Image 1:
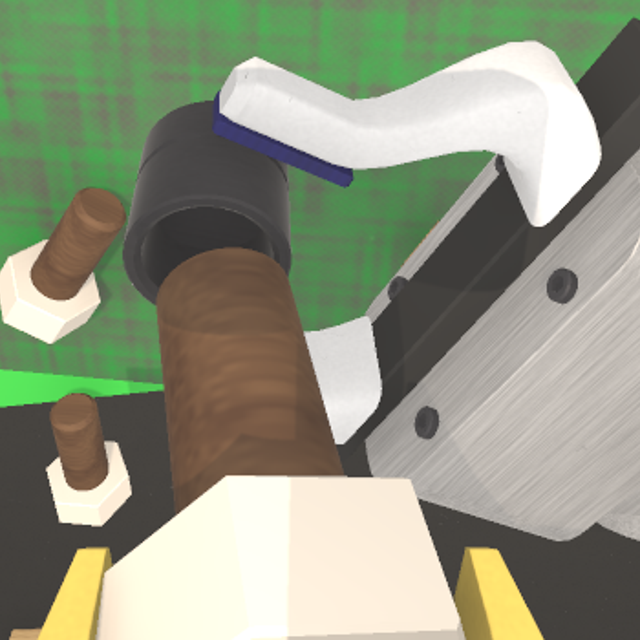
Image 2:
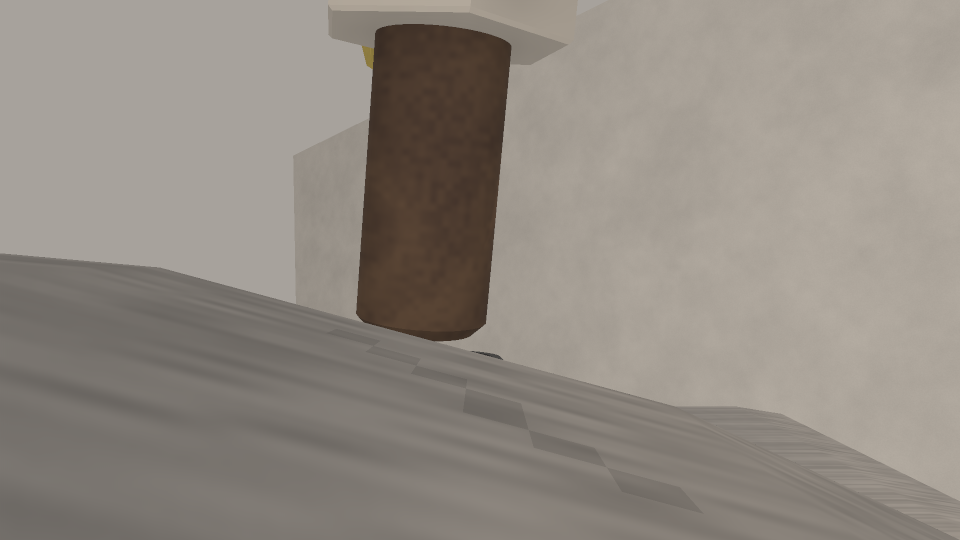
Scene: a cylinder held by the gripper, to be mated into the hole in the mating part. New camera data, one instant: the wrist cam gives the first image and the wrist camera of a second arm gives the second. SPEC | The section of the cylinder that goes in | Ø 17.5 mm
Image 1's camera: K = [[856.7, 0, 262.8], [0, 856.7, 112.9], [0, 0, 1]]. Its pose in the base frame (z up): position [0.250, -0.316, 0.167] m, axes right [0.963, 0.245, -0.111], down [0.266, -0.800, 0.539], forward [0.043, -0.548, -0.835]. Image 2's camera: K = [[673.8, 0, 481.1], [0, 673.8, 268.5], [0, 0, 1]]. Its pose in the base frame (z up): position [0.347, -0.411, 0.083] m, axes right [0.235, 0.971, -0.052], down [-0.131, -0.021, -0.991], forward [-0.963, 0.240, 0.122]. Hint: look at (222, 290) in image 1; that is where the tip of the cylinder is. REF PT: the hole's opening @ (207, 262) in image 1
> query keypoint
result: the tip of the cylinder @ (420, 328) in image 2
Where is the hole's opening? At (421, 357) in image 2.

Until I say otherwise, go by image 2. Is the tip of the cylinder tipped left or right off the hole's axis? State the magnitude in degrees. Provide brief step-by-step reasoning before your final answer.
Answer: Tip at (420, 328)
30 mm back along its center line: (438, 102)
If it were straight, that would be at (420, 108)
The difference has a component of 18.3 px right
At about 7.54 px/mm, that's 18.3 / 7.54 = 2.4 mm
Its rear end leans asin(2.4 / 30) = 5° that way, so its tip points left
Answer: 5° left
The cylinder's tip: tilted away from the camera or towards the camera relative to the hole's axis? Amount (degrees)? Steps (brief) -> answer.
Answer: If it were straight, the cylinder would be seen about 86° from end-on
It's seen about 78° from end-on
Its rear end leans 86 - 78 = 8° towards the camera, so its tip points away from the camera
Answer: 8° away
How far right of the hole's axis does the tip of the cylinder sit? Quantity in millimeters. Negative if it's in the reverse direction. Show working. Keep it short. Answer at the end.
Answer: Tip at (420, 328), hole at (421, 357)
Gap along the axis ≈ 4.2 mm
Pushed straight in, it lands at (420, 359)
Its miss has a component of 1.1 px left
Scale that way ≈ 7.33 px/mm
Offset = 1.1 / 7.33 = 0.2 mm
Answer: -0.2
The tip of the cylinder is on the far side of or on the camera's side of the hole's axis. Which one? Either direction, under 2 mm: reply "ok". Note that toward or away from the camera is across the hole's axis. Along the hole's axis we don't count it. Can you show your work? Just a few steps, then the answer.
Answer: Image 2: tip at (420, 328), hole at (421, 357)
Image 1: tip at (222, 290), hole at (207, 262)
Let g be the gap along the axis, d the offset away from image 2's camera, and s the offset to the right in image 2
s ≈ -0.1 mm
In image 2 it looks 3.9 mm out along the axis: 0.99 g + 0.11 d = 3.9
In image 1 it looks 2.3 mm across the axis (right is positive): -0.95 d + 0.3 s = 2.3
Solving: g = 4.2 mm, d = -2.5 mm
Answer: camera's side
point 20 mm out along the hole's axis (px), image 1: (197, 383)
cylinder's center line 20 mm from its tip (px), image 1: (245, 416)
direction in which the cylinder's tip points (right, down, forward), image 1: [-0.17, -0.53, 0.83]
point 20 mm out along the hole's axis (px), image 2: (421, 213)
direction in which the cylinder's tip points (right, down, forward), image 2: [-0.09, 0.99, 0.12]
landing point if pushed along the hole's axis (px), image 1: (223, 268)
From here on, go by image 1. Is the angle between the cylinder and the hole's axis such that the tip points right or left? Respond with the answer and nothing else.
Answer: left
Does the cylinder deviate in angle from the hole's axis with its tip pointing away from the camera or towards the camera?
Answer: away
